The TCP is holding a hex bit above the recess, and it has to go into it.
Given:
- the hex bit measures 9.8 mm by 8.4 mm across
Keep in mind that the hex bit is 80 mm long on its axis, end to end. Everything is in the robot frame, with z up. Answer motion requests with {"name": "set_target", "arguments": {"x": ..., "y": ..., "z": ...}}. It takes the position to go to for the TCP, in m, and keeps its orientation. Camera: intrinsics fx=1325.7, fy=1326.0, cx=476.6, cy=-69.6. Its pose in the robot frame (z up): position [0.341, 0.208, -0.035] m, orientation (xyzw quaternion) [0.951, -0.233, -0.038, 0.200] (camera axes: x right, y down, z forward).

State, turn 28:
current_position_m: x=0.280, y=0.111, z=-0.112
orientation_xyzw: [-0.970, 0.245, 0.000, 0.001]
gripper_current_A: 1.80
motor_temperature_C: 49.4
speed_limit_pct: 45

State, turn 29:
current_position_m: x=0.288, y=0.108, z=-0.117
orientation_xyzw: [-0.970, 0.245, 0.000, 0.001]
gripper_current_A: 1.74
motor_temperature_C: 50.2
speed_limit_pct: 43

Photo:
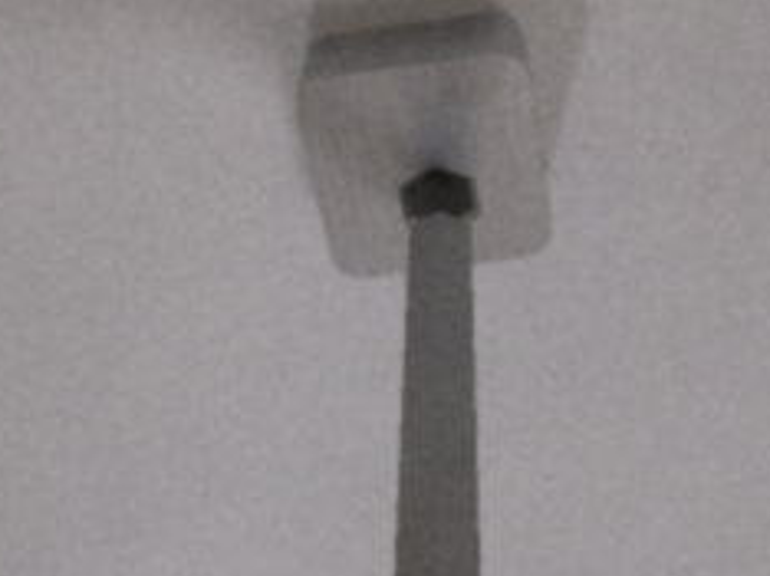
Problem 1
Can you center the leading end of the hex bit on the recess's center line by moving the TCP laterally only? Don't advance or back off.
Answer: {"name": "set_target", "arguments": {"x": 0.288, "y": 0.108, "z": -0.117}}

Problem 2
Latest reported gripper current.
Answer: 1.74 A

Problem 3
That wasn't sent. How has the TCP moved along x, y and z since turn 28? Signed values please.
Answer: x=0.008, y=-0.003, z=-0.005
